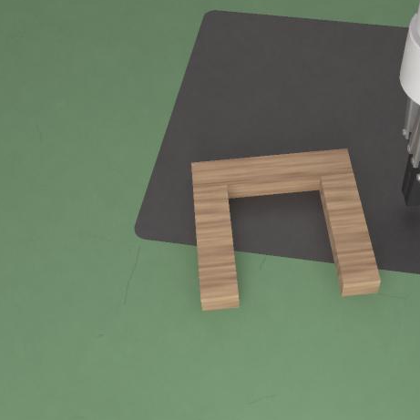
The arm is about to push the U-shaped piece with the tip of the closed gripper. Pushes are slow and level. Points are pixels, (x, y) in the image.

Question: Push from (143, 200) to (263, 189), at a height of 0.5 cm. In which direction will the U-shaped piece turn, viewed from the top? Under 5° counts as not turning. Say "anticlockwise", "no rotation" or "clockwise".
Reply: clockwise
